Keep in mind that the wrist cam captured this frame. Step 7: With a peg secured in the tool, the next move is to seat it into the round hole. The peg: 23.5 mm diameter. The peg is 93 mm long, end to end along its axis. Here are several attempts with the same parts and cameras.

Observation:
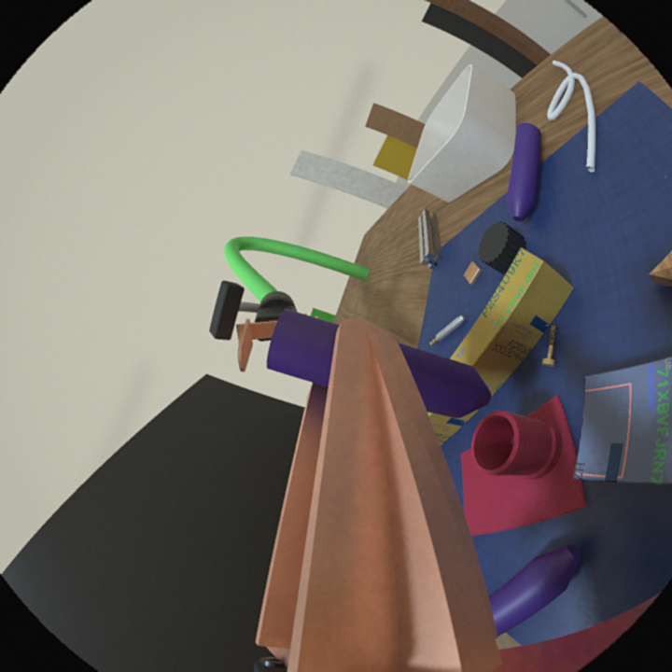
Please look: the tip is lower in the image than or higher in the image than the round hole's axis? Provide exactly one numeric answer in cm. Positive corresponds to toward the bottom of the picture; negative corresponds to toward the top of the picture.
-1.85
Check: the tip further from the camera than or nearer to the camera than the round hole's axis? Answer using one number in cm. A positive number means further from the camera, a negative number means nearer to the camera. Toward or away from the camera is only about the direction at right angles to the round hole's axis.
1.03
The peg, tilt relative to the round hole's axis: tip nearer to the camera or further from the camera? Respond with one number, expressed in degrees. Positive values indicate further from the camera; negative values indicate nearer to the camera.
-4
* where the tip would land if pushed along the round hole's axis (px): x=488, y=398

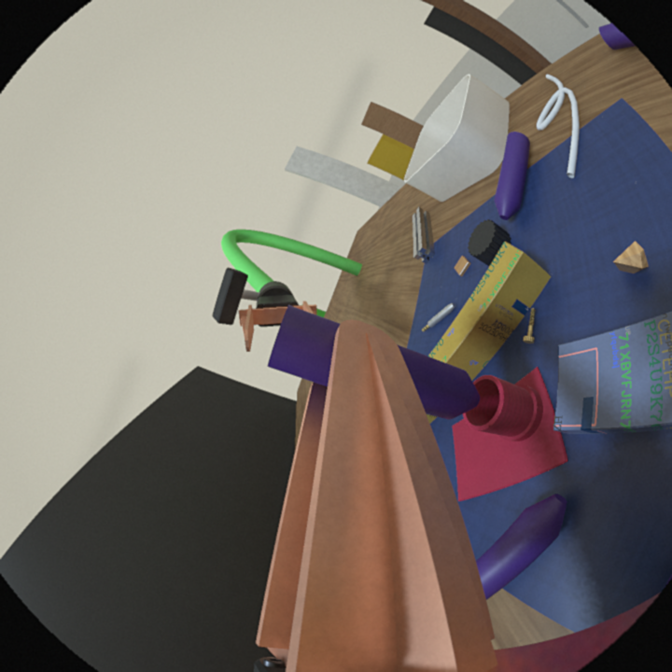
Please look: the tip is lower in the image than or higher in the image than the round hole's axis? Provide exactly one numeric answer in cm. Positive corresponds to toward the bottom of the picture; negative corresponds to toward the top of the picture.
0.00
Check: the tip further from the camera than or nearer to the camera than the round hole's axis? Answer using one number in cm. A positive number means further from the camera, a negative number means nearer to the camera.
0.00
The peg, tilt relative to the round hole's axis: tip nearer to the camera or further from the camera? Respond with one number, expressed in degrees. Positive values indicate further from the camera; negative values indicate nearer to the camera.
0
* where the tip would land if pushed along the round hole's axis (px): x=481, y=402

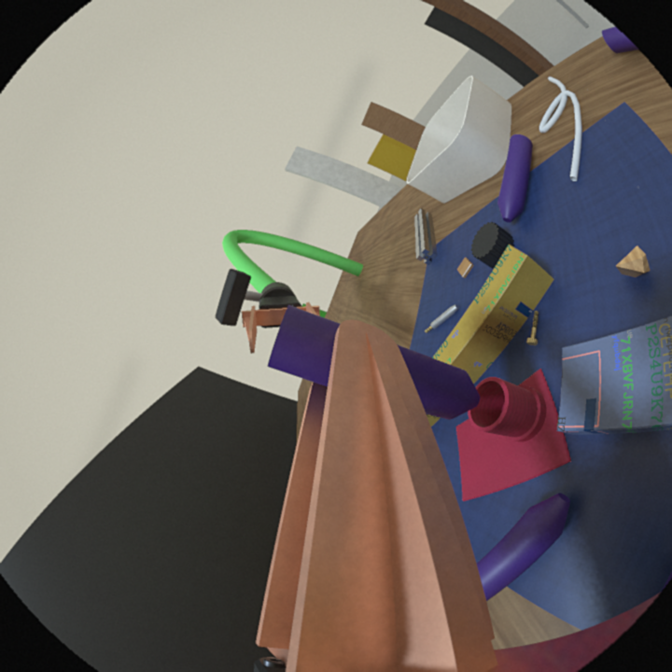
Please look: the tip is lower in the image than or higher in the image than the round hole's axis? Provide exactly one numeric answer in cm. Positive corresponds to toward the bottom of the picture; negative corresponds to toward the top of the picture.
0.00
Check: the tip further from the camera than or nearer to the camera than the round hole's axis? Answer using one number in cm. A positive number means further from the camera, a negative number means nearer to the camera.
0.00
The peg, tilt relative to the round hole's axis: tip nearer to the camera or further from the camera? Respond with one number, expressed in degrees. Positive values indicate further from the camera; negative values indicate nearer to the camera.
0
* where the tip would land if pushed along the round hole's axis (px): x=486, y=403

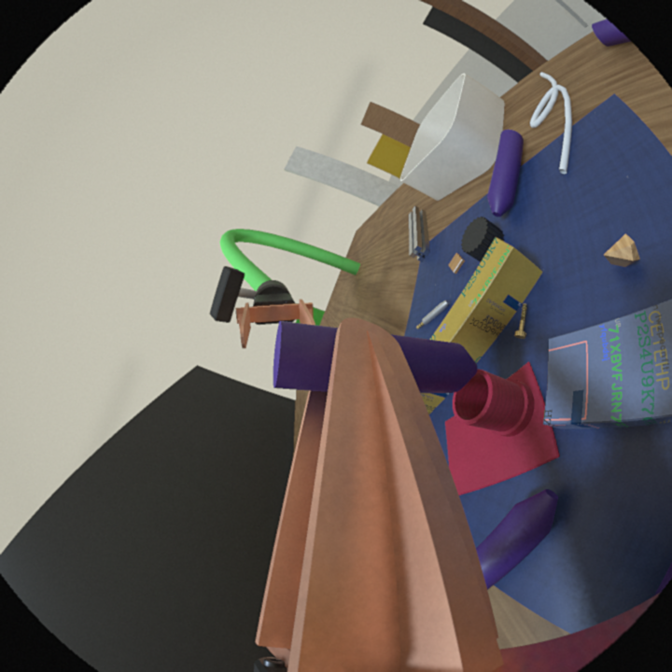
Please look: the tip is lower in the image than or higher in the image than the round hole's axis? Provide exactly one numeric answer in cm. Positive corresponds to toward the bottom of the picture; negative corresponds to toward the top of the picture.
-1.31
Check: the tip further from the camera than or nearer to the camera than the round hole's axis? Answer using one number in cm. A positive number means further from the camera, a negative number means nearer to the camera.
0.47
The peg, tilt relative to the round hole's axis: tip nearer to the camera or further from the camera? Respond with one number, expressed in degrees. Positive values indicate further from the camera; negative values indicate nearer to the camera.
8
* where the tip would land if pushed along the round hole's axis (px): x=473, y=369

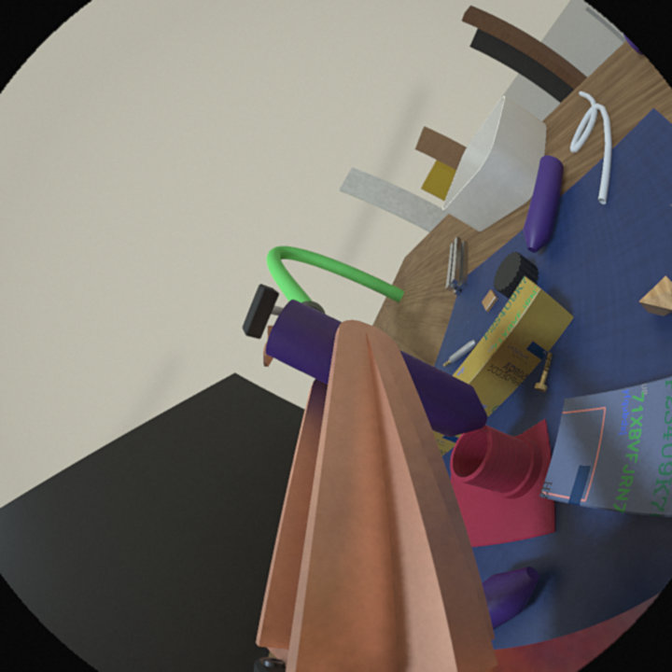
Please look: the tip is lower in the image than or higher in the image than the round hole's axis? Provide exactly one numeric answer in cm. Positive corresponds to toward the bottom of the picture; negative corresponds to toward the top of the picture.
-1.49
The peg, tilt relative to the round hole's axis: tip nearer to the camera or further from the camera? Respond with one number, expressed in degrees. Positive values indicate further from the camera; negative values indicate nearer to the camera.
0
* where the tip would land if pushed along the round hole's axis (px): x=485, y=422

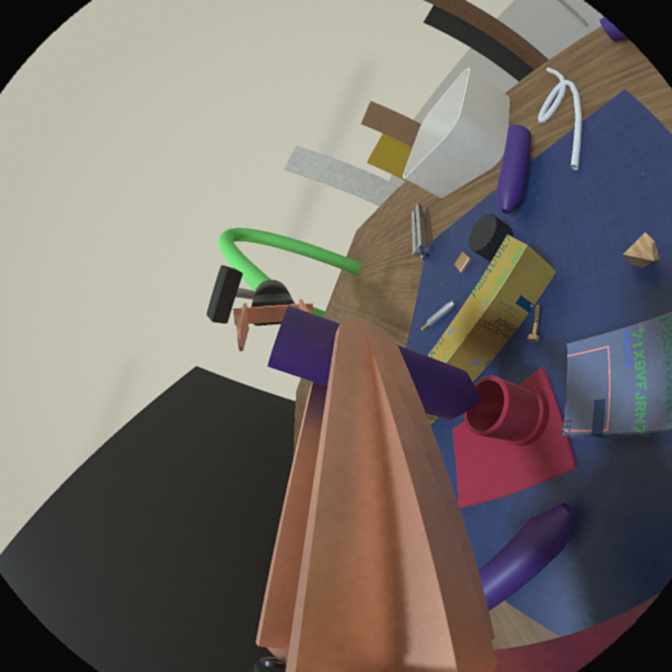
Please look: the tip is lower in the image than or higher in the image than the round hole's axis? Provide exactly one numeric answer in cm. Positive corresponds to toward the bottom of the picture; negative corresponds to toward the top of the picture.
-0.09
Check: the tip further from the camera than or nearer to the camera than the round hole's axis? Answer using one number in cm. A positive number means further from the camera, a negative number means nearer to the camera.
0.76
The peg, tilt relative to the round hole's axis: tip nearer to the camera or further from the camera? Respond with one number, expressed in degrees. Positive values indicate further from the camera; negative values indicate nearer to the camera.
0
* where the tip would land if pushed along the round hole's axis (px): x=474, y=400

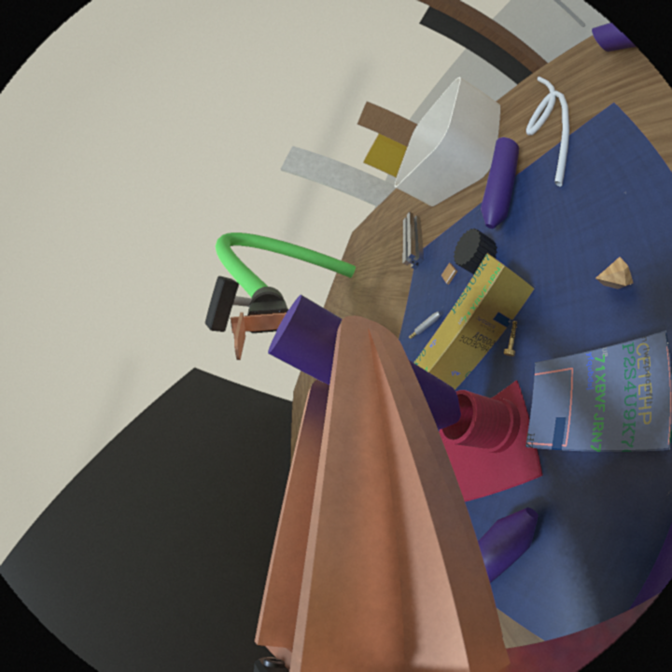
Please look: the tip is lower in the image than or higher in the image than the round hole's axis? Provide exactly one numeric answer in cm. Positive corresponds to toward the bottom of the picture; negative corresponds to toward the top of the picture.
0.00
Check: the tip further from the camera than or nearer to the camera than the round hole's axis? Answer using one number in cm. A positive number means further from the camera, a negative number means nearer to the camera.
0.01
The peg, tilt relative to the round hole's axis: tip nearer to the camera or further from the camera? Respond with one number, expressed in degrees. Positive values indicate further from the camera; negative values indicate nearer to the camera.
8
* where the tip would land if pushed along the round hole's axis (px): x=456, y=416

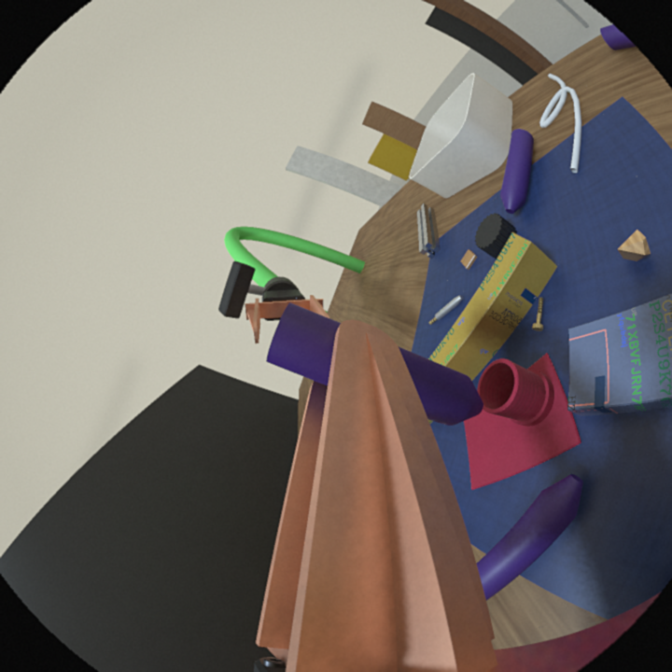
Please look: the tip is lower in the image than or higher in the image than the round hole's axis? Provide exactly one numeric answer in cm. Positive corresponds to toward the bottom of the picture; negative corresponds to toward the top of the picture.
1.27
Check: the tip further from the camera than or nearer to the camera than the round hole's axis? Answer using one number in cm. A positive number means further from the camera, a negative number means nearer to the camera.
-0.33
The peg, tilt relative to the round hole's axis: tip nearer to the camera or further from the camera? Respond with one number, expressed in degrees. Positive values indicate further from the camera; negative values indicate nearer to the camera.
-4
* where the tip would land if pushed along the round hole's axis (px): x=492, y=411
